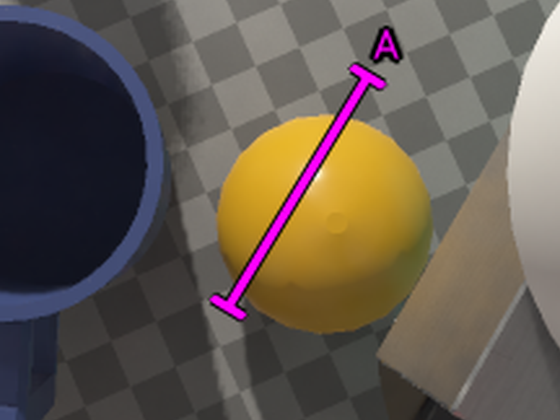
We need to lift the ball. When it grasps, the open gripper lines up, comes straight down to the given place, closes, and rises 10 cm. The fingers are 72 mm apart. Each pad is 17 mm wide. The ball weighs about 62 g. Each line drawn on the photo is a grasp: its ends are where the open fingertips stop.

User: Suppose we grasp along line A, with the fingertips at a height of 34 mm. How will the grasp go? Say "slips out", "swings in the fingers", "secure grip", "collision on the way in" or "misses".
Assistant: secure grip
